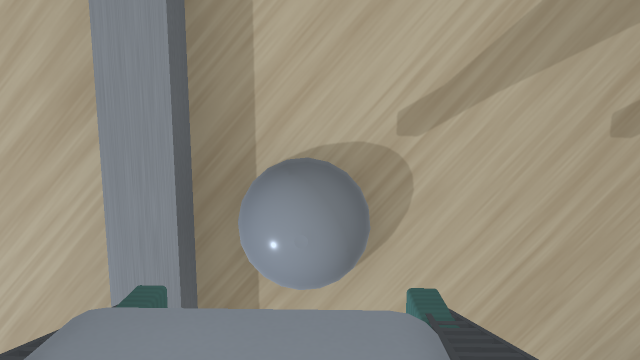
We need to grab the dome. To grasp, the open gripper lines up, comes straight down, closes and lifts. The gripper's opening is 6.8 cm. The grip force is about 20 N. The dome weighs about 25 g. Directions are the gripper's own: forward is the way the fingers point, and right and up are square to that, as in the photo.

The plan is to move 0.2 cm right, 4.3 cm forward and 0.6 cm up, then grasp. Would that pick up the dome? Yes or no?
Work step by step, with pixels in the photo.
Open fingertips: (211, 237) and (394, 239)
Their height above the table: 2.1 cm
Way in: clear.
The fingers overlap it by 0.6 cm from their tips.
They meet a corner or a slope.
That's too steep for friction to hold.
Answer: No

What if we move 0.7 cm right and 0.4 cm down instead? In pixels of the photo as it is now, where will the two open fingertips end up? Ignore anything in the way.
(192, 313) and (429, 316)
